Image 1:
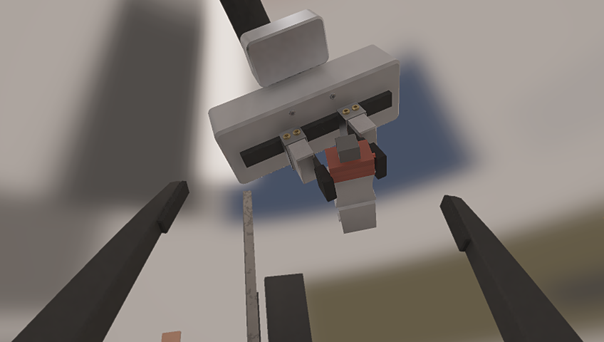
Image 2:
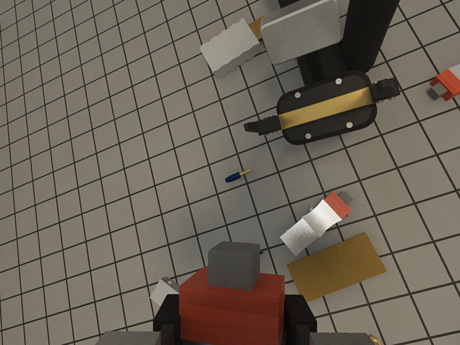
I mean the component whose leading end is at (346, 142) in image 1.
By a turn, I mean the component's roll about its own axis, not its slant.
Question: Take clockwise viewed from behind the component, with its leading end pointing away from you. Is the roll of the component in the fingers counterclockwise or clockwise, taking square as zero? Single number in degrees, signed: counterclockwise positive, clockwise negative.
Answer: +15.3
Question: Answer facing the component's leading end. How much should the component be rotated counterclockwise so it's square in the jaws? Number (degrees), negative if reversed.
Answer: +15.3
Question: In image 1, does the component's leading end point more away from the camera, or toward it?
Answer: Toward
